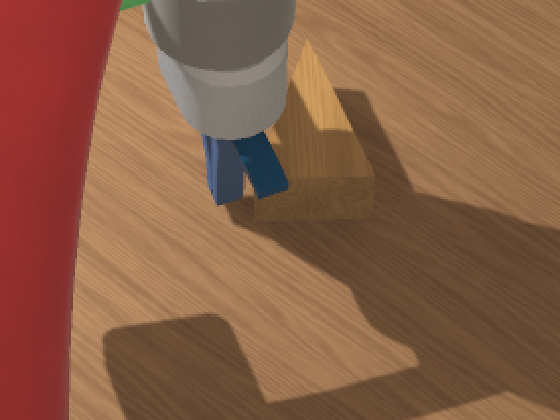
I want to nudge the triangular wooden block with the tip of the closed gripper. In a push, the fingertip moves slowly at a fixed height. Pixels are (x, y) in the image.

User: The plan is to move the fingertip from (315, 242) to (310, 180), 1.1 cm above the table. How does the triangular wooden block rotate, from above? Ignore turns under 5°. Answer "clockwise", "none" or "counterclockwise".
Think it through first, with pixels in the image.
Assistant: In the image, it goes mostly up.
The center of mass is at (311, 151). Projected to the push's height, it's at (310, 162).
The push's line passes through the center of mass.
Pushing up, through the center of mass, slides it with almost no turn.
Answer: none
